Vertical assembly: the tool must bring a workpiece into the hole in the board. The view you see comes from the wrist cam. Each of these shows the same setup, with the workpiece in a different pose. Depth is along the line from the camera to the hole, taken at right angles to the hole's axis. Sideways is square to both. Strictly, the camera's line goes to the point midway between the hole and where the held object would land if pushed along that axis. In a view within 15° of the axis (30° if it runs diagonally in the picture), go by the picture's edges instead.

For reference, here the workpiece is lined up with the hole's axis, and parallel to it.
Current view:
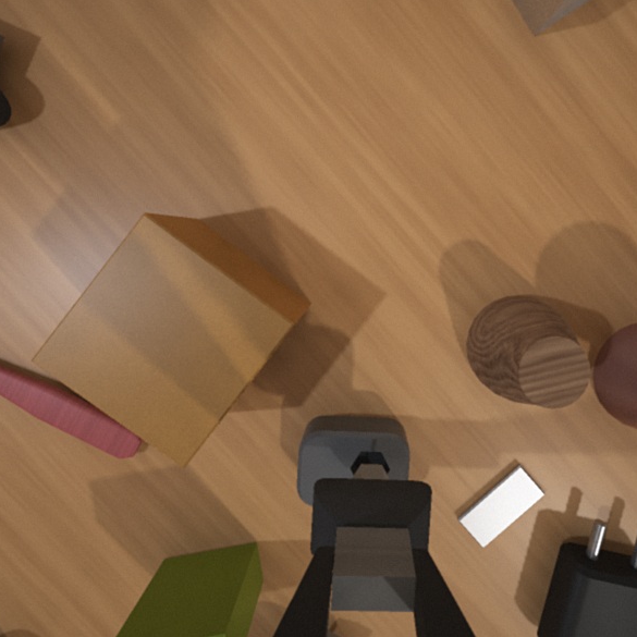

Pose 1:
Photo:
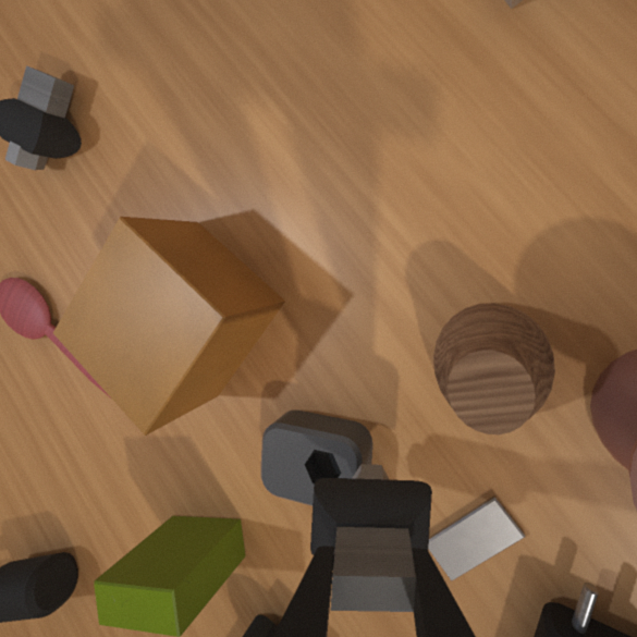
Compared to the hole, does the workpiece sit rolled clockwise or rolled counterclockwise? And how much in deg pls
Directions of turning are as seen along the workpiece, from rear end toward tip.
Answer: 0°
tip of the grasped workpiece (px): (370, 481)

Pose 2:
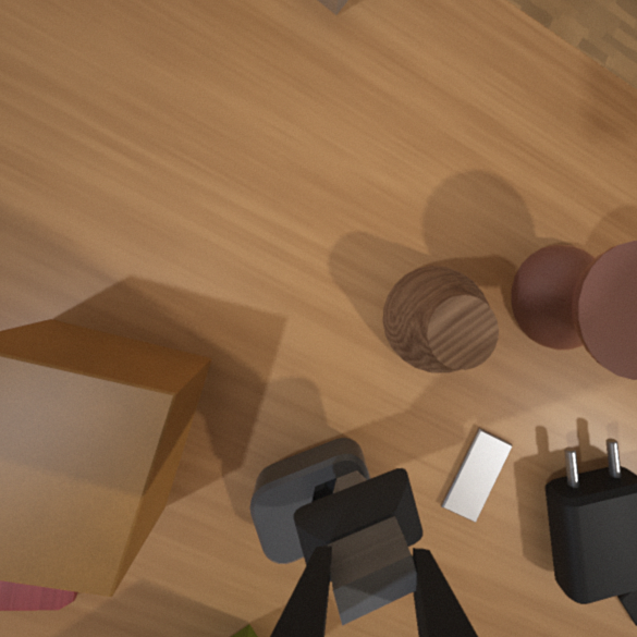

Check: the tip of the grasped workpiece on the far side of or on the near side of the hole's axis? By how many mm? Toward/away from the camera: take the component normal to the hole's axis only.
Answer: near side, 2 mm

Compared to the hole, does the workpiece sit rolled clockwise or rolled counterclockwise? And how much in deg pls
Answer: clockwise, 3°

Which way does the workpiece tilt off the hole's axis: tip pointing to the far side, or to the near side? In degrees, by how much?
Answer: far side, 2°
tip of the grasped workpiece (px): (351, 490)

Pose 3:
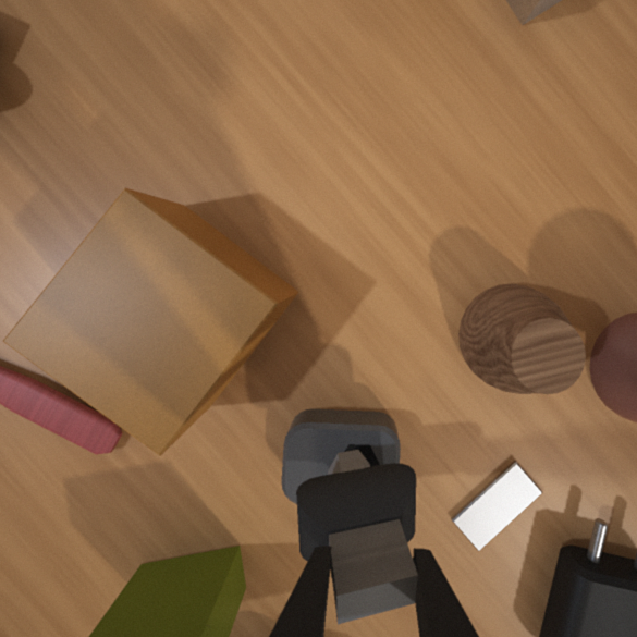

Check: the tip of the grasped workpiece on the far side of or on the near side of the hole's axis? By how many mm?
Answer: 0 mm

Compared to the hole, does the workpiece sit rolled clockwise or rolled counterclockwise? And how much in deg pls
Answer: counterclockwise, 5°

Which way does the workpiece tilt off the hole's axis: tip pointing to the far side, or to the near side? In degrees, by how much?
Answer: near side, 13°
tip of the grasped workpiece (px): (348, 466)

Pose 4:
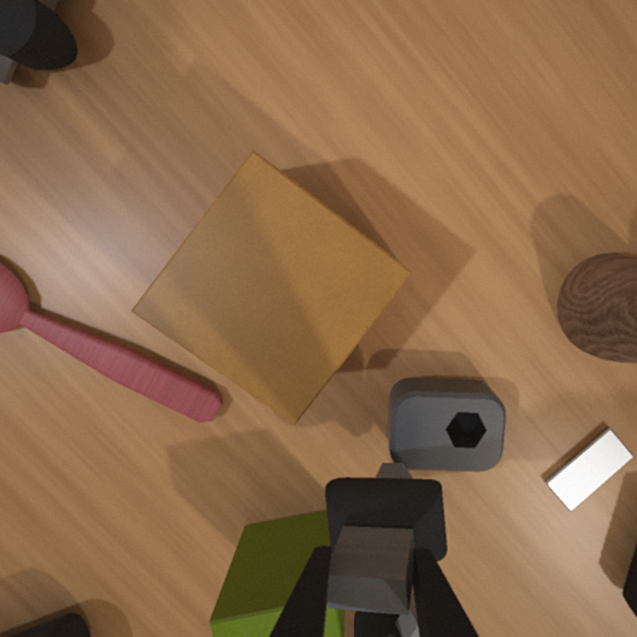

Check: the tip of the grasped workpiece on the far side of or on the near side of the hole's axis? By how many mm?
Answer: far side, 7 mm

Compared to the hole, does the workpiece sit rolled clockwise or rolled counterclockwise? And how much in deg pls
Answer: counterclockwise, 9°

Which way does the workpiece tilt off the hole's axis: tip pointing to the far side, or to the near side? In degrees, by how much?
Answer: far side, 5°
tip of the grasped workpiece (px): (394, 479)

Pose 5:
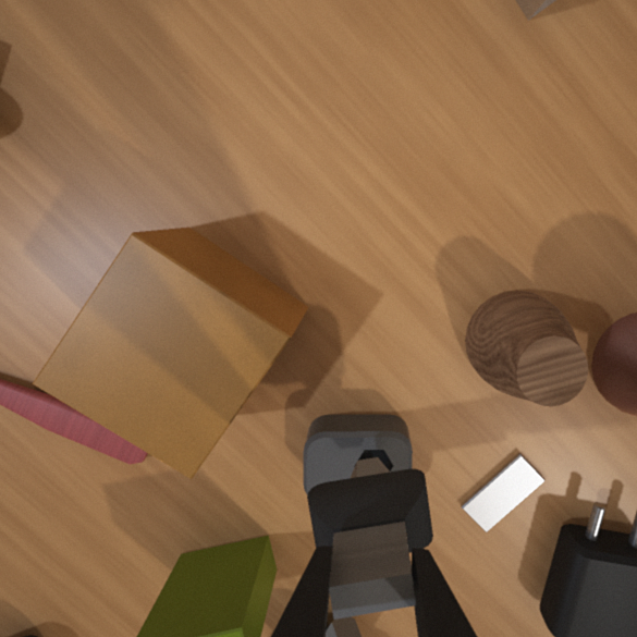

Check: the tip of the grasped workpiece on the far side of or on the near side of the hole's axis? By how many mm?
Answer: near side, 4 mm

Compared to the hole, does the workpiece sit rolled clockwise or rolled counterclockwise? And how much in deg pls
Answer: counterclockwise, 9°

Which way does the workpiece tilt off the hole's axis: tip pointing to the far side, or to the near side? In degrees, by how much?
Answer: 0°
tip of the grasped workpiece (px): (370, 474)
